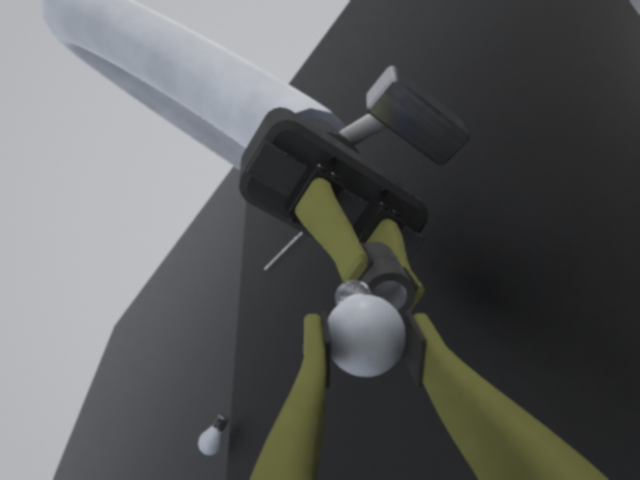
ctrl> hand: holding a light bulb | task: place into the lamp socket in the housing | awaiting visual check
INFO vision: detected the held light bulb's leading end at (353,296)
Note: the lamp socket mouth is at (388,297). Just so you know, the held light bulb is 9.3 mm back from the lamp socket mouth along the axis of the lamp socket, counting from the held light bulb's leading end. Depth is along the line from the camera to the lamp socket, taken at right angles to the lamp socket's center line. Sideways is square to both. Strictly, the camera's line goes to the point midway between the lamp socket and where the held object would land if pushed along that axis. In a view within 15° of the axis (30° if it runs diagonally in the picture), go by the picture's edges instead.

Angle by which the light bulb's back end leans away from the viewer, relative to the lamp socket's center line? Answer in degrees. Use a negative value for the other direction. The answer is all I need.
-4
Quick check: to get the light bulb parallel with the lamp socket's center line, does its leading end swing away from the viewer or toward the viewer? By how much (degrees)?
Toward, 4°
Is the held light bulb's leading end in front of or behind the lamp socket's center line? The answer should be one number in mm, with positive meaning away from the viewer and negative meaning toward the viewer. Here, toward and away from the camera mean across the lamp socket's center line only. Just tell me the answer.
-10.5
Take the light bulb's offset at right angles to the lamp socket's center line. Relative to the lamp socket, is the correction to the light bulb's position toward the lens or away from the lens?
Away from the lens
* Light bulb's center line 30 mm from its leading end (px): (367,343)
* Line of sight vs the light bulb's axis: 25°
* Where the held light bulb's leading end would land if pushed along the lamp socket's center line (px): (349,283)
